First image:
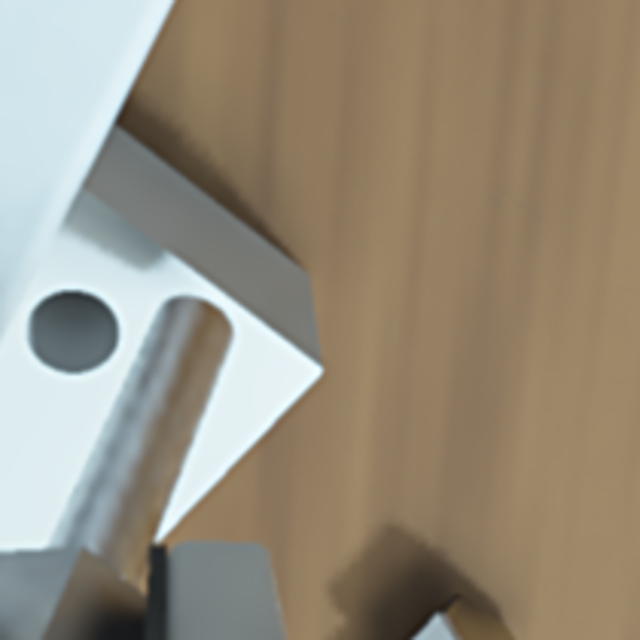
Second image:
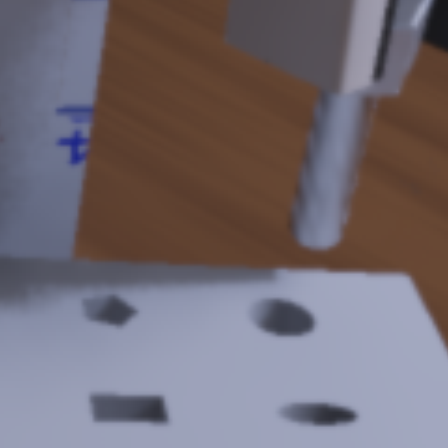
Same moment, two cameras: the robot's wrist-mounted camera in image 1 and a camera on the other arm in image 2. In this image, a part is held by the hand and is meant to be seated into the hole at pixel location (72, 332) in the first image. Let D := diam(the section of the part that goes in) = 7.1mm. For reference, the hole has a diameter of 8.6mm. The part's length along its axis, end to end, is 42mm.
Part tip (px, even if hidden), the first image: (197, 321)
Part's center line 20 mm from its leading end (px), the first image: (122, 495)
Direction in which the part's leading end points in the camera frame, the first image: [0.29, -0.47, 0.84]
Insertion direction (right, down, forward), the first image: [0.00, -0.28, 0.96]
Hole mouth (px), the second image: (281, 317)
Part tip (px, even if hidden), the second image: (314, 230)
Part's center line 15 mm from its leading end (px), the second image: (334, 150)
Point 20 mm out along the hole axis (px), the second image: (308, 172)
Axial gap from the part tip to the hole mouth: 0.006 m
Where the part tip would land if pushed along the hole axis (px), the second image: (306, 274)
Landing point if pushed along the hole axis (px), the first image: (197, 286)
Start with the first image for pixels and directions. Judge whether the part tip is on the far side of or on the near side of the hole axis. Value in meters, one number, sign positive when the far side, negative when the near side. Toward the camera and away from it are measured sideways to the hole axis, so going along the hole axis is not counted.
-0.005
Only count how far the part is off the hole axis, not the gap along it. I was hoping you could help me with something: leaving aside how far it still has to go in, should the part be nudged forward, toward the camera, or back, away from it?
back
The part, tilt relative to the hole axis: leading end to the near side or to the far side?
Near side
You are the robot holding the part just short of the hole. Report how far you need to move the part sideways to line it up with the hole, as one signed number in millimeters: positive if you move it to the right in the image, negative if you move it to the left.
-11 mm
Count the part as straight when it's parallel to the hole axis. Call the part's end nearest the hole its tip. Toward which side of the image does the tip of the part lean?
Right
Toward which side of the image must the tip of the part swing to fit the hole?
Left
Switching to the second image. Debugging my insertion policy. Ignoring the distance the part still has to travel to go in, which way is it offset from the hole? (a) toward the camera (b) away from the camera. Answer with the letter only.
b
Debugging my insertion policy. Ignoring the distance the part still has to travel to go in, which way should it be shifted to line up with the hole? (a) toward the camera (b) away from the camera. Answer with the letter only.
a
